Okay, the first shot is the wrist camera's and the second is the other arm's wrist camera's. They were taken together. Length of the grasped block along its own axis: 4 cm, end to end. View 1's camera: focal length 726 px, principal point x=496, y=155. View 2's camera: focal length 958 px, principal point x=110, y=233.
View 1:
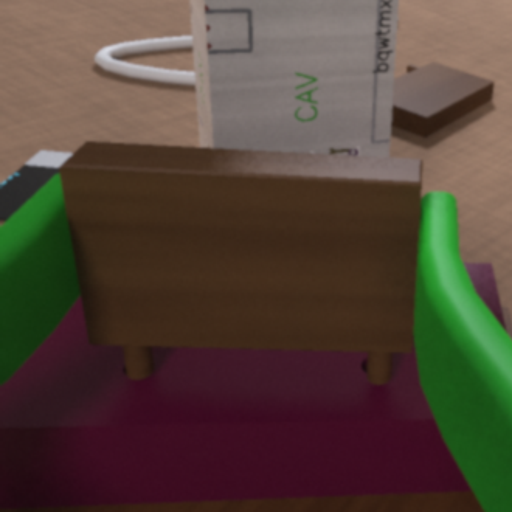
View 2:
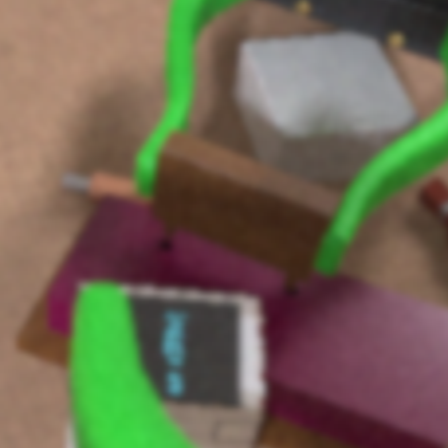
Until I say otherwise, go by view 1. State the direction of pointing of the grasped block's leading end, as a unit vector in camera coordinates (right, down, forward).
[-0.10, 0.90, 0.41]

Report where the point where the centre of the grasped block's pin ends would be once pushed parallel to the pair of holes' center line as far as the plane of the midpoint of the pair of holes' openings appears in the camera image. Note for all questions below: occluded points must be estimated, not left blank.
x=262, y=379

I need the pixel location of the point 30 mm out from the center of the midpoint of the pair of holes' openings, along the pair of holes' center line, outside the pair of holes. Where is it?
x=254, y=219

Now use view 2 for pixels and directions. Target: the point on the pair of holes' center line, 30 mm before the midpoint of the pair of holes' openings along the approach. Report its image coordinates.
x=242, y=201

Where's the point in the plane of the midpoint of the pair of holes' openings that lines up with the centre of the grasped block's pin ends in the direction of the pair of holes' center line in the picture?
x=228, y=259

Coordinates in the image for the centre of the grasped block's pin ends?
x=228, y=258

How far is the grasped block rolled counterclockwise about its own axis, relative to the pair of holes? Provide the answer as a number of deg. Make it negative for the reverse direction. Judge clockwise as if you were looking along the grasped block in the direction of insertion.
-4

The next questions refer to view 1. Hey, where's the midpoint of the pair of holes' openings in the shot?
x=259, y=366

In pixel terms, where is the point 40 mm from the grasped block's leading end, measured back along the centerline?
x=251, y=163

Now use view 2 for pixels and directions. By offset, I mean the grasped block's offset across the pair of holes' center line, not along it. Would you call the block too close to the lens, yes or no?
No

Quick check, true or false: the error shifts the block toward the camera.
False

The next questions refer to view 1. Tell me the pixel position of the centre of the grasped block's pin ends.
x=262, y=376

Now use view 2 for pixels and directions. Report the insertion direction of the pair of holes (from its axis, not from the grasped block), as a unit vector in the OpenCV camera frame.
[-0.04, 0.64, 0.77]

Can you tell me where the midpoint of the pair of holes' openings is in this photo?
x=227, y=267

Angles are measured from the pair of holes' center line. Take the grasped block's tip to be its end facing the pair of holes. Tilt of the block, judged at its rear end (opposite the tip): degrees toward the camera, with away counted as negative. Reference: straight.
3°

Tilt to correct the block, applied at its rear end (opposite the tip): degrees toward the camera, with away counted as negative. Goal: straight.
-3°
